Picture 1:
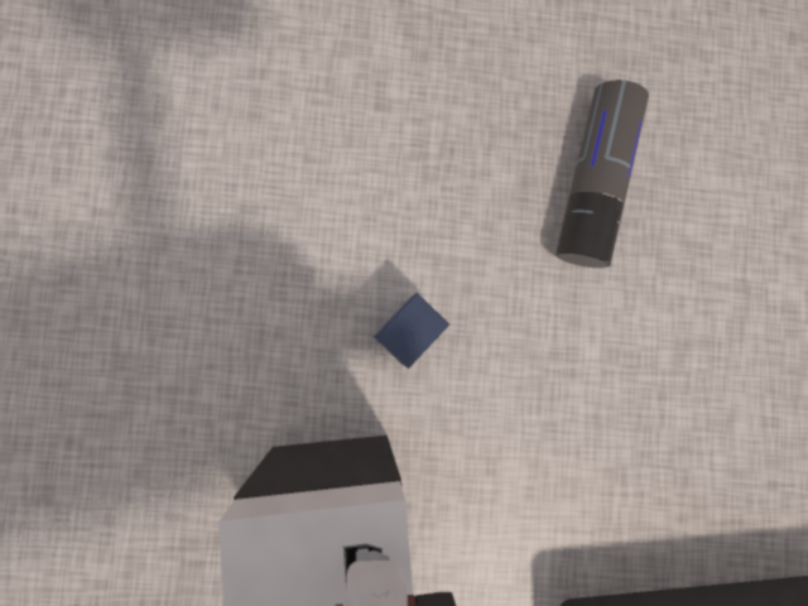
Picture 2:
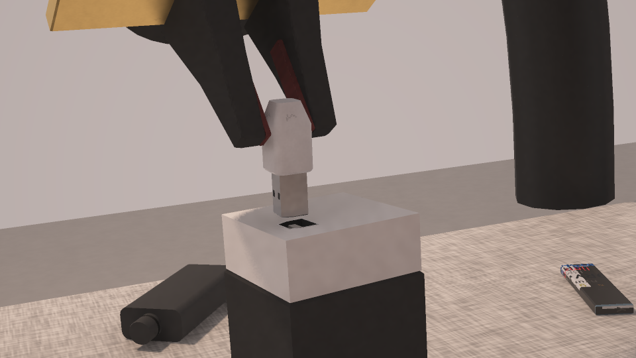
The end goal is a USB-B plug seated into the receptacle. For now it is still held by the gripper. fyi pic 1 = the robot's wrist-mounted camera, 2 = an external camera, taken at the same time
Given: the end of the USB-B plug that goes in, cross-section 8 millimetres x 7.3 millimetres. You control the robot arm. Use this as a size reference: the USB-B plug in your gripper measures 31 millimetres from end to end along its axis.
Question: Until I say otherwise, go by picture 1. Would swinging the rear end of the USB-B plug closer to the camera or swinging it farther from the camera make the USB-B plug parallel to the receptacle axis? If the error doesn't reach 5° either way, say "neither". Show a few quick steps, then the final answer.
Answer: If it were straight, the USB-B plug would be seen about 22° from end-on
It's seen about 19° from end-on
Its rear end leans 22 - 19 = 3° closer to the camera, so its tip points farther from the camera
Final answer: neither
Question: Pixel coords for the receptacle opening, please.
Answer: x=364, y=565
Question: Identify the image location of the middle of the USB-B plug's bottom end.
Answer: x=372, y=570
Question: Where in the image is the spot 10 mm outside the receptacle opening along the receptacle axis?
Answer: x=364, y=584
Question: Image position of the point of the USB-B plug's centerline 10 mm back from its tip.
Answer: x=374, y=587
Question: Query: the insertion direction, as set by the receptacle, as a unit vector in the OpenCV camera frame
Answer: [-0.10, 0.08, 0.99]
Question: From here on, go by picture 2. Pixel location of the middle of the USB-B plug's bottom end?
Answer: x=290, y=213
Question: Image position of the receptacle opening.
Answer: x=296, y=224
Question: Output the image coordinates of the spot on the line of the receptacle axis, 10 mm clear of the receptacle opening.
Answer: x=294, y=187
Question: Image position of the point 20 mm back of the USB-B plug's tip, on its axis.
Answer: x=286, y=140
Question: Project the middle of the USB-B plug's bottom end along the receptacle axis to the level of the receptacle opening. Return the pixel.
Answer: x=290, y=225
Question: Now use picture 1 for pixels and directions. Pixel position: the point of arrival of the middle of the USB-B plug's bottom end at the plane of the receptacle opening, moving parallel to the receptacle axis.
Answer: x=372, y=564
